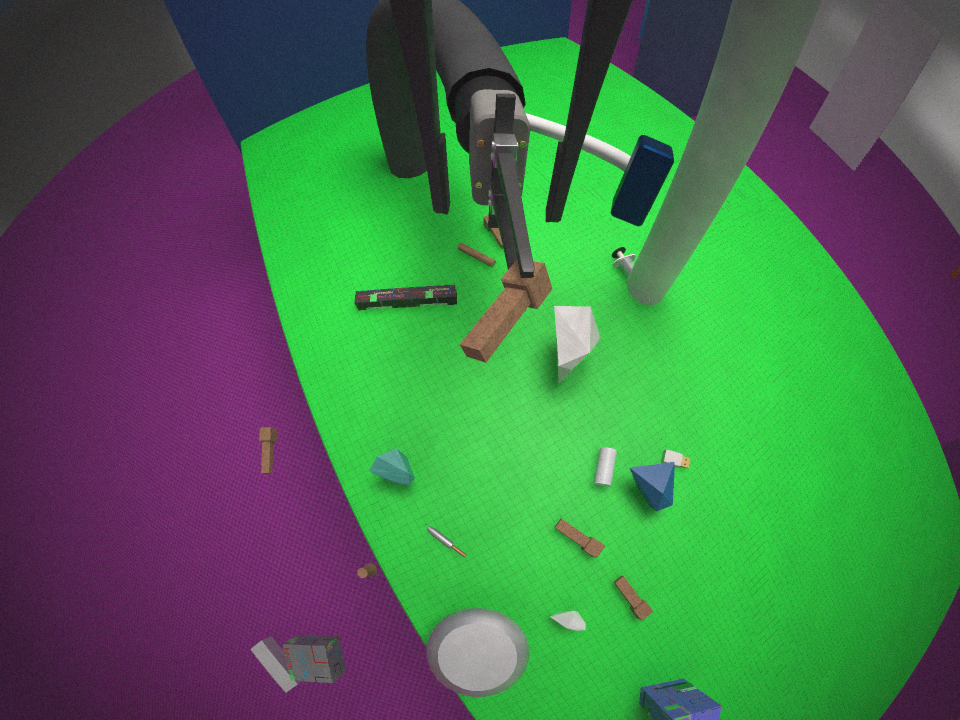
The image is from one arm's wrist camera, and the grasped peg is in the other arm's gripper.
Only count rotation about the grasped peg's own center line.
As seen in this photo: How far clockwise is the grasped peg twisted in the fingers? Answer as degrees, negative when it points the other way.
-24
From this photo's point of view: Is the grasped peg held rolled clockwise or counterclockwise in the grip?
counterclockwise
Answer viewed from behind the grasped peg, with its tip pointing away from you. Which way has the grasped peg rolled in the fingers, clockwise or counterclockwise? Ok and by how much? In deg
24° clockwise
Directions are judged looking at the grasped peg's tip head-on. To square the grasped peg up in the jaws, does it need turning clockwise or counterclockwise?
clockwise
